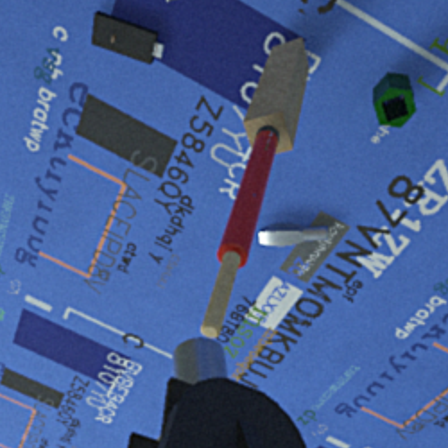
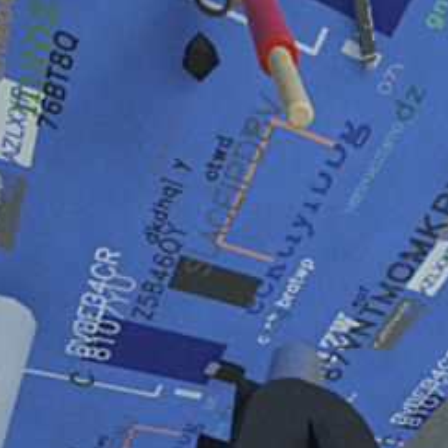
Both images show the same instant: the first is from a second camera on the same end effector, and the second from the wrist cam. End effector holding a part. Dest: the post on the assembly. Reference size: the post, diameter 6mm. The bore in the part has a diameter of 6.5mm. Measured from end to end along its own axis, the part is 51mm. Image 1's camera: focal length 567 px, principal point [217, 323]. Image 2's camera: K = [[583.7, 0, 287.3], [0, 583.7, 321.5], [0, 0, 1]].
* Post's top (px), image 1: [209, 332]
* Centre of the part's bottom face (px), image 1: [198, 354]
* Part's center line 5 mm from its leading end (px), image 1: [200, 373]
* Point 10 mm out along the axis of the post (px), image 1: [202, 355]
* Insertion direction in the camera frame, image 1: [0.19, -0.65, 0.73]
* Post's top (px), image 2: [299, 116]
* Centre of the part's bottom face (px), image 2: [296, 362]
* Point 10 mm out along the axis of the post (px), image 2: [307, 136]
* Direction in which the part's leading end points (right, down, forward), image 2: [0.16, -0.61, 0.78]
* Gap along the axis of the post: 4.1 cm
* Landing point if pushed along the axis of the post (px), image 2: [273, 245]
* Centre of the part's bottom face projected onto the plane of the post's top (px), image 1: [232, 241]
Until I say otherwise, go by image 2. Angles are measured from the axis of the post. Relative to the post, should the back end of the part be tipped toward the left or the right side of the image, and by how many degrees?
Toward the right side, 15 degrees
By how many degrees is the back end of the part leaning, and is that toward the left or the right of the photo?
15°, toward the left.
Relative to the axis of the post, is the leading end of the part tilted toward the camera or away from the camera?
Away
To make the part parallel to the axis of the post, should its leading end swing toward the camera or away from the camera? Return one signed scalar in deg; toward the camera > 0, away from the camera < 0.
8
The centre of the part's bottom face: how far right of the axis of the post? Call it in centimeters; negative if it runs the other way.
-1.3
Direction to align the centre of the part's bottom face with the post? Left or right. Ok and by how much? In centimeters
Right, 1.3 cm
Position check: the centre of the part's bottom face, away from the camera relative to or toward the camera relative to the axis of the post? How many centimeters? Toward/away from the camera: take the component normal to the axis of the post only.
Away, 3.0 cm
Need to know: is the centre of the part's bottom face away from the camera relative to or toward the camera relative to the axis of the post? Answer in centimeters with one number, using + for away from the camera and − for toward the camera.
3.0
